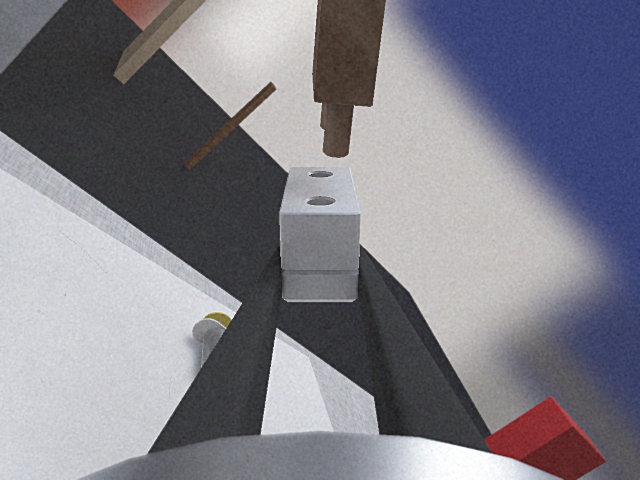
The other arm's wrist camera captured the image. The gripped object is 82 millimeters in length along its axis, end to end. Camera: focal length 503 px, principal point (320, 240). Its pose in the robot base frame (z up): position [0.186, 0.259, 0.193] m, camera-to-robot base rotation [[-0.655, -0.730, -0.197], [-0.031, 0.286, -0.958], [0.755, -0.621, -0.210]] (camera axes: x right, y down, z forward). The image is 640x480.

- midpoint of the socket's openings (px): (319, 186)
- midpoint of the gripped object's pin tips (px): (332, 140)
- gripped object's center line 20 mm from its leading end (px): (340, 62)
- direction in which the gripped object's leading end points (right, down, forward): [-0.08, 0.90, 0.43]
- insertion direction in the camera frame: [0.00, 0.93, 0.37]
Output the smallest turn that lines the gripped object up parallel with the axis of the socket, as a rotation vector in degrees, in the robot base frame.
[2, 5, -3]
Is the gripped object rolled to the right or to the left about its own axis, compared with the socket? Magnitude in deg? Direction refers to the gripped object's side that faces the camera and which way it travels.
right, 1 degree
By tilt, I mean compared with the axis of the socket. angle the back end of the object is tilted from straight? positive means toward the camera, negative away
+4°
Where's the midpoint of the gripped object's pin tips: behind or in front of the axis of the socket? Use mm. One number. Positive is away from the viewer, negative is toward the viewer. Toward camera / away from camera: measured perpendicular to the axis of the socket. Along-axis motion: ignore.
2
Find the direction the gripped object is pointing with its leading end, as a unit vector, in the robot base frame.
[-0.69, -0.15, -0.71]
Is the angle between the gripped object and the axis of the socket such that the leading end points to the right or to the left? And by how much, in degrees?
left, 5 degrees
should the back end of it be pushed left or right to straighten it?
left
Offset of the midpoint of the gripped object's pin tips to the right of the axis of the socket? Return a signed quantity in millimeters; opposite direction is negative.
3
